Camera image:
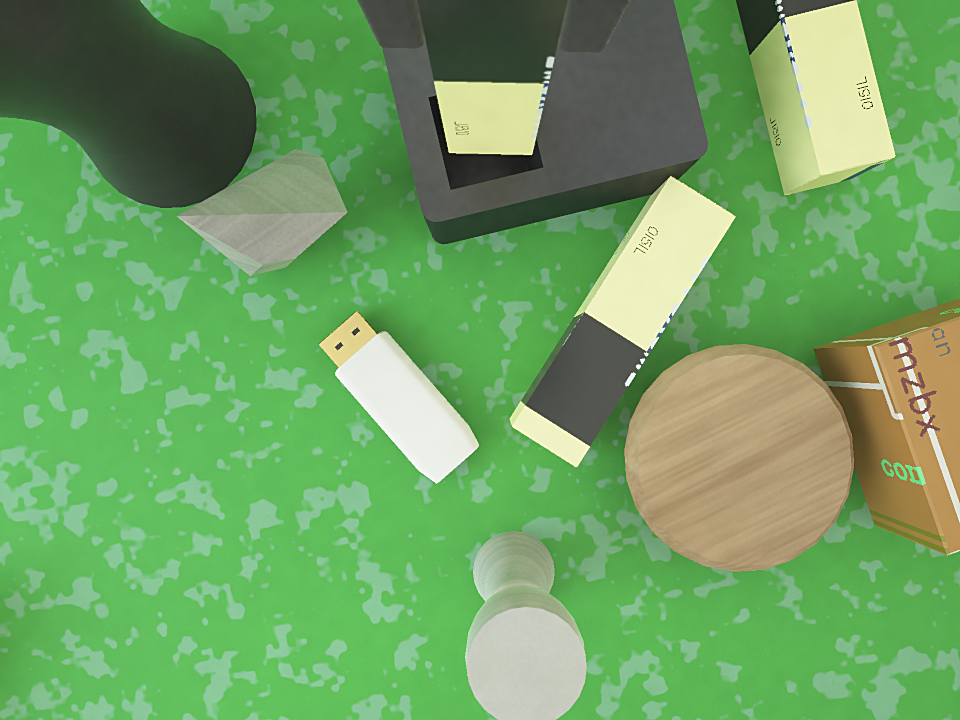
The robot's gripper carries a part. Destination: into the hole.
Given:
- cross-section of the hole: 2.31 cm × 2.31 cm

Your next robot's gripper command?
Turn the part 15 deg anticlockwise, as seen from its top. Move the part 1.3 mm to the left and 3.4 mm toward the viewer. Then guide it straight in.
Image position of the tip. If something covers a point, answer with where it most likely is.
(491, 112)
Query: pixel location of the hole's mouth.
(485, 132)
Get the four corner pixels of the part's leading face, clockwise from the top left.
(451, 69), (534, 71), (531, 155), (449, 153)
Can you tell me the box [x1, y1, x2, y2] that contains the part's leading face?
[449, 69, 534, 155]
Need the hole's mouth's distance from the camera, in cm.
16.2 cm
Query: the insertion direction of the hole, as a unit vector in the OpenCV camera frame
[0.01, 0.00, 1.00]
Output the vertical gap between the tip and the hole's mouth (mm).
3.6 mm
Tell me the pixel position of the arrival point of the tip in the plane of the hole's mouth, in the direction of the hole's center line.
(491, 118)
